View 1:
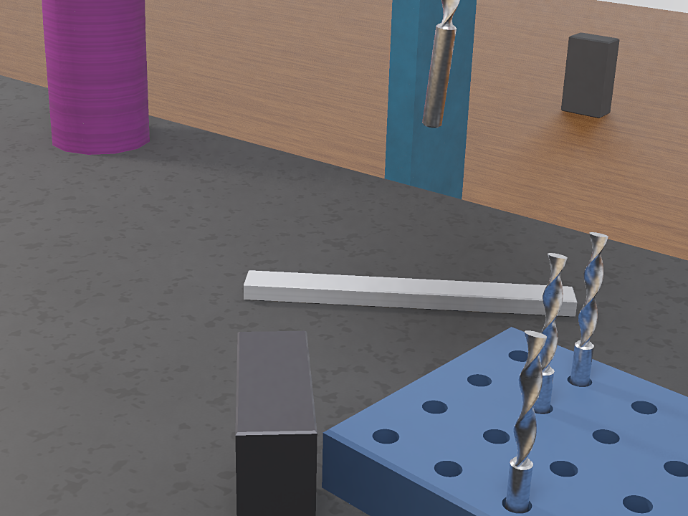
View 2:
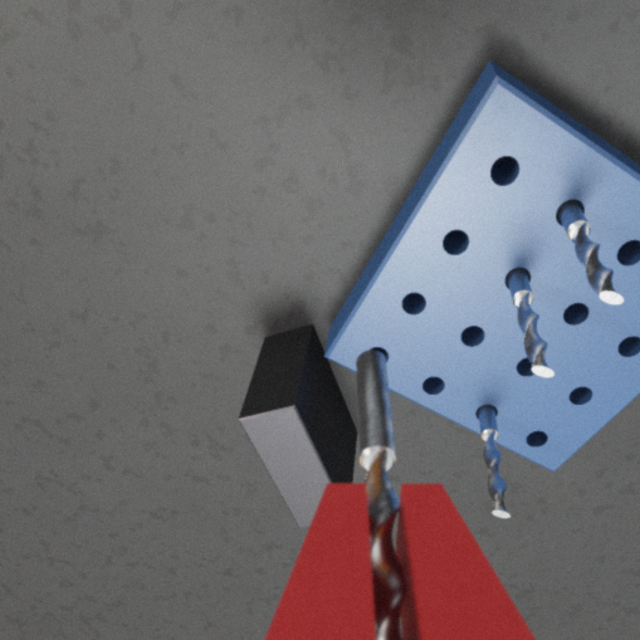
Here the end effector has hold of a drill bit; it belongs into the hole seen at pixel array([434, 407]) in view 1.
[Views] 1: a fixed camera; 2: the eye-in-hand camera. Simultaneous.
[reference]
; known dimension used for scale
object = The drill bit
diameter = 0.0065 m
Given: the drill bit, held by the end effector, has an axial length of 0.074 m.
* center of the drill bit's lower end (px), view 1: (431, 125)
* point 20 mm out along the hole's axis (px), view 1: (438, 354)
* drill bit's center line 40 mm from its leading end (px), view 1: (449, 4)
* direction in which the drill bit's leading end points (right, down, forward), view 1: [-0.11, 0.91, 0.41]
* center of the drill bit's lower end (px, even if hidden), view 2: (370, 361)
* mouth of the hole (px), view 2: (413, 303)
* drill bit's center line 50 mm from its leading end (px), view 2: (382, 531)
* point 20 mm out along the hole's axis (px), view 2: (414, 333)
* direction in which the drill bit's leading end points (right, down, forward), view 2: [0.00, -0.68, 0.74]
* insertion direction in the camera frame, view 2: [0.08, -0.68, 0.73]
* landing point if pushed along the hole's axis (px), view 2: (383, 211)
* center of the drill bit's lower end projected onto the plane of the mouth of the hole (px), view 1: (417, 358)
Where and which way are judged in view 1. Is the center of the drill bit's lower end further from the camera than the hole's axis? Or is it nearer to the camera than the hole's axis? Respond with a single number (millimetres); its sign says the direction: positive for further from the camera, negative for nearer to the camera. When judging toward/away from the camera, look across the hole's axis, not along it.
33
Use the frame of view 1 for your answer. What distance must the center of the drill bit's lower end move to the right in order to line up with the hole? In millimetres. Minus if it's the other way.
7
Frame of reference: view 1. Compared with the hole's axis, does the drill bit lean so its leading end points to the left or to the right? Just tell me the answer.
left
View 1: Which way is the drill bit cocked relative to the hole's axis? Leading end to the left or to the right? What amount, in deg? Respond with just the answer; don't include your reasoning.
left, 5°
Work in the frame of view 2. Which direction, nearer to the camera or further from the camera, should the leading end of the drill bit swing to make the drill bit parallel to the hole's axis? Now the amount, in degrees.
0°
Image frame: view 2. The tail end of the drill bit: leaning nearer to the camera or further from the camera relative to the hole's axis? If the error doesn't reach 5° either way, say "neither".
neither
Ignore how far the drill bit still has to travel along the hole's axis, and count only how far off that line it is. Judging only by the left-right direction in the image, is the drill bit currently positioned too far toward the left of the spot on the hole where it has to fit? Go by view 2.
Yes
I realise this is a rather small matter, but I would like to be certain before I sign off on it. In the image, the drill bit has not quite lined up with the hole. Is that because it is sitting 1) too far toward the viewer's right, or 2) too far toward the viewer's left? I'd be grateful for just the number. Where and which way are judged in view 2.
2
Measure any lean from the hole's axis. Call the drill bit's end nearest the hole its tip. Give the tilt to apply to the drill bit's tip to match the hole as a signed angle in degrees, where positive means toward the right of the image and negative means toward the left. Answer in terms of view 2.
+5°
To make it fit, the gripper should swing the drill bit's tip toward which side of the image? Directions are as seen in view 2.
Right
